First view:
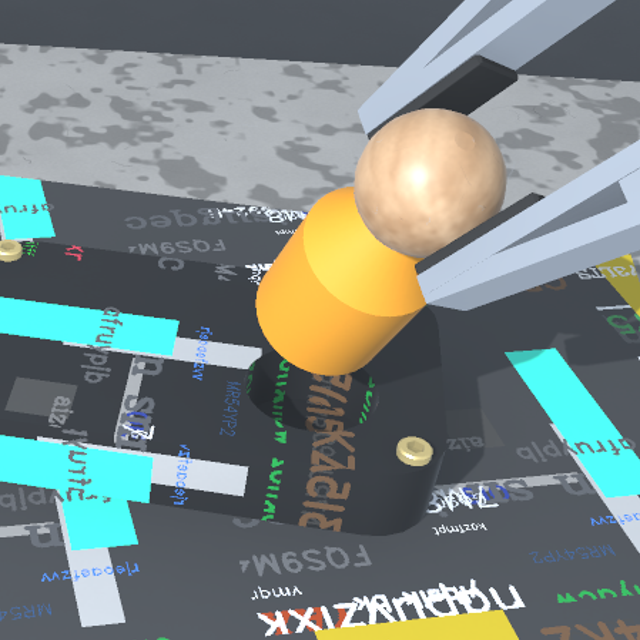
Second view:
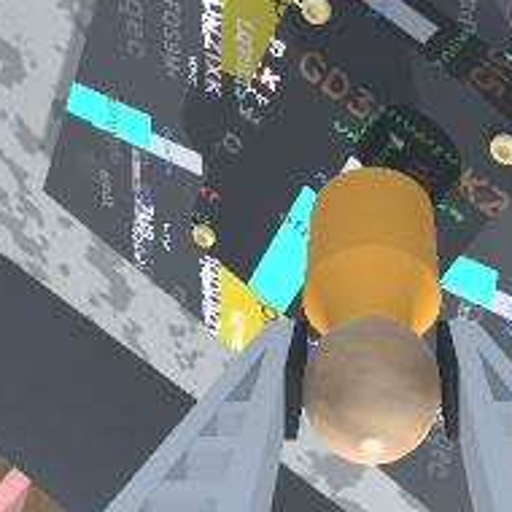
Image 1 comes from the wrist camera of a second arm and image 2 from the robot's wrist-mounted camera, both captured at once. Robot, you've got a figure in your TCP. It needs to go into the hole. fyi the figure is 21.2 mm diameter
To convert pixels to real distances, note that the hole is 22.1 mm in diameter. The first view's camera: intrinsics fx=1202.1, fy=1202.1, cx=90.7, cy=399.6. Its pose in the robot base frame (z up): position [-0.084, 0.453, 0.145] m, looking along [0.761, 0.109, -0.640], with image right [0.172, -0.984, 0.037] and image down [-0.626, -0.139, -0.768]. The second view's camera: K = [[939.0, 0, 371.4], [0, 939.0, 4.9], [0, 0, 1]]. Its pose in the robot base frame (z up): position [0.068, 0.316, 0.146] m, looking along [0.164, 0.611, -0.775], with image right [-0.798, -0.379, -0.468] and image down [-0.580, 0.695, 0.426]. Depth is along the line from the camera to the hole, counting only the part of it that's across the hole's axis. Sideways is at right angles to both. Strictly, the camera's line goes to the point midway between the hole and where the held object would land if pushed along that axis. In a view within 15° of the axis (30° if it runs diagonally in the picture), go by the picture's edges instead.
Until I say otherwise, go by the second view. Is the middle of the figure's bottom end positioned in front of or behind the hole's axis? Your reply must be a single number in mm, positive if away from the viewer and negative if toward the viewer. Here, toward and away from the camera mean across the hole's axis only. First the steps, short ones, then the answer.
The second view: leading end at x=371, y=215, hole at x=407, y=157
The first view: leading end at x=319, y=315, hole at x=311, y=387
Let g be the gap along the axis, d the offset away from the second view's camera, and s the offset to the right in the second view
s ≈ 1.5 mm
In the second view it looks 11.7 mm out along the axis: 0.7 g + 0.71 d = 11.7
In the first view it looks -1.0 mm across the axis (right is positive): -1.0 d + 0.04 s = -1.0
Solving: g = 15.6 mm, d = 1.1 mm
Final answer: +1.1
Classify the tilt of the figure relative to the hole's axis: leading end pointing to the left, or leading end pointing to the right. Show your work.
Leading end at x=371, y=215
30 mm back along its center line: x=371, y=348
If it were straight, that would be at x=276, y=337
The difference has a component of 80.4 px to the right
At about 6.98 px/mm, that's 80.4 / 6.98 = 11.5 mm
Its tail end leans asin(11.5 / 30) = 23° that way, so its leading end points to the left
Final answer: Left
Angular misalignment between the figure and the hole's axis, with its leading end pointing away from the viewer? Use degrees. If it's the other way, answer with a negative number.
+17
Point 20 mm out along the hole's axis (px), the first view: x=331, y=287
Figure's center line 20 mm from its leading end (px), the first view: x=373, y=250
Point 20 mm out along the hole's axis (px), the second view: x=355, y=222
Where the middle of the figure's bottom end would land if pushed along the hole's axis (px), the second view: x=411, y=165
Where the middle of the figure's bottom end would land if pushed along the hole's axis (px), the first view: x=304, y=392
